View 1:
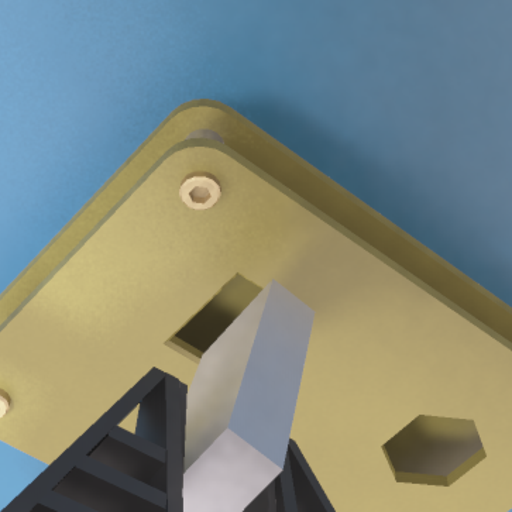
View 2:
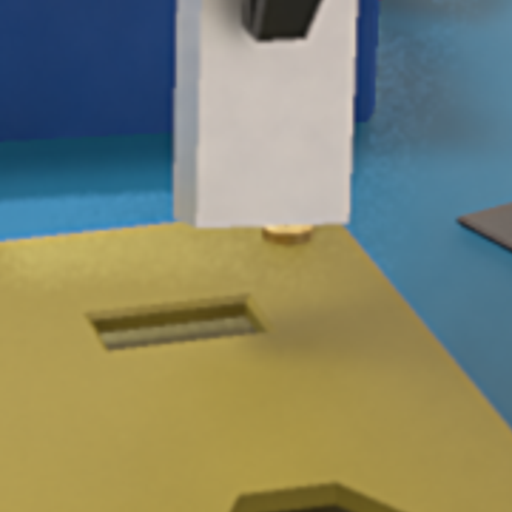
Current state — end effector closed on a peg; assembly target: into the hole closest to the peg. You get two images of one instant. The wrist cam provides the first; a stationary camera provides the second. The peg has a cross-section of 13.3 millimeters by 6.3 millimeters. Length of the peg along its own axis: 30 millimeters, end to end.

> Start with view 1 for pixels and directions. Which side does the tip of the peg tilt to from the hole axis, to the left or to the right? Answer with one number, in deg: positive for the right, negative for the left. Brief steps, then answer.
Tip at (258, 333)
20 mm back along its center line: (228, 432)
If it were straight, that would be at (257, 470)
The difference has a component of 30.3 px to the left
At about 10.07 px/mm, that's 30.3 / 10.07 = 3.0 mm
Its tail end leans asin(3.0 / 20) = 9° that way, so its tip points to the right
=> 9
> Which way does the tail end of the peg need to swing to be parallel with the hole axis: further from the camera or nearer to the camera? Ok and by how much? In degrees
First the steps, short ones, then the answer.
Tip at (258, 333)
20 mm back along its center line: (228, 432)
If it were straight, that would be at (257, 470)
The difference has a component of 32.0 px nearer to the camera
At about 7.08 px/mm, that's 32.0 / 7.08 = 4.5 mm
Its tail end leans asin(4.5 / 20) = 13° that way, so its tip points further from the camera
=> Further, 13 degrees
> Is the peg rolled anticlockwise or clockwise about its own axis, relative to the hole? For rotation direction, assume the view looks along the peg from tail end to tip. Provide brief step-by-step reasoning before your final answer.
Across its tip, its midline runs from (237, 317) to (279, 350)
Matched to the hole, that would run from (237, 316) to (278, 350)
So it's rolled about 2° anticlockwise
=> Anticlockwise
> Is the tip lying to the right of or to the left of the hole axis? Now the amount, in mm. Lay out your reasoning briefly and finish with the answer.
Tip at (258, 333), hole at (224, 323)
Gap along the axis ≈ 8.2 mm
Pushed straight in, it lands at (258, 288)
Its miss has a component of 33.2 px to the right
Scale that way ≈ 8.05 px/mm
Offset = 33.2 / 8.05 = 4.1 mm
=> Right, 4.1 mm
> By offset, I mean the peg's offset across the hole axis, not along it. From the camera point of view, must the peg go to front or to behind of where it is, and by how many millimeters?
To behind, 5.7 mm
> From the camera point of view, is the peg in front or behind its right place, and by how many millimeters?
In front, 5.7 mm
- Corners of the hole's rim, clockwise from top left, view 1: (168, 343), (238, 276), (280, 303), (211, 368)
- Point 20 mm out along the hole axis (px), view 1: (218, 447)
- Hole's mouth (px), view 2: (179, 321)
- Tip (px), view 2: (260, 220)
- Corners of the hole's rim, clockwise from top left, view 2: (90, 314), (246, 296), (269, 329), (110, 348)
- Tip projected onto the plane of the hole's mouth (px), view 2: (258, 310)
